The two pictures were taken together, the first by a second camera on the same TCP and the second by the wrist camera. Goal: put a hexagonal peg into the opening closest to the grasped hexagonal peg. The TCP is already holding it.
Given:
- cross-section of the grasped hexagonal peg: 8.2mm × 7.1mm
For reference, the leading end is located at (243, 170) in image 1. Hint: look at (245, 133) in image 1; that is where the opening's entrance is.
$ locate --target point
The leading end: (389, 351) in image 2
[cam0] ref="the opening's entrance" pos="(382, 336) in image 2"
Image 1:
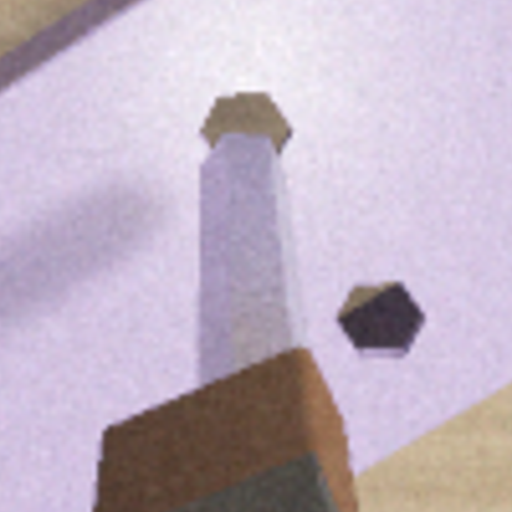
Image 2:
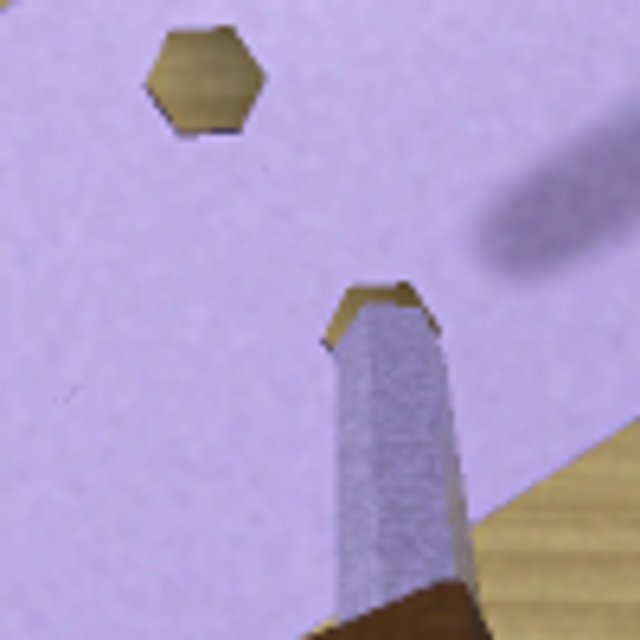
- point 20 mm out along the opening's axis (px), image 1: (249, 215)
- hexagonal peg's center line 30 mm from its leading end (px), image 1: (251, 300)
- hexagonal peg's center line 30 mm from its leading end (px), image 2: (402, 514)
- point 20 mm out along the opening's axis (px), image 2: (389, 418)
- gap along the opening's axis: 7.3 mm
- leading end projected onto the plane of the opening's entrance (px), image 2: (386, 324)
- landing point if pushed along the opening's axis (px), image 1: (241, 142)
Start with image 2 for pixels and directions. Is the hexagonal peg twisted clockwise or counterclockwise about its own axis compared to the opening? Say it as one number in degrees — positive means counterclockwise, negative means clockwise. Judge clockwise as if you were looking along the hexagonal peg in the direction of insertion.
-10
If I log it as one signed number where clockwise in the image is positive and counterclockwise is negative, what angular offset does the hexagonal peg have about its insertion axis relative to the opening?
10°
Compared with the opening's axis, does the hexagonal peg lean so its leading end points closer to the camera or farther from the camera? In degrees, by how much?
closer, 3°
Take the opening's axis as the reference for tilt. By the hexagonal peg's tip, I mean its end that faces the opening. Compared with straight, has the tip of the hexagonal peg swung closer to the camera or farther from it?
closer
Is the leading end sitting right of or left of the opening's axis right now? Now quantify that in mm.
right, 0.5 mm
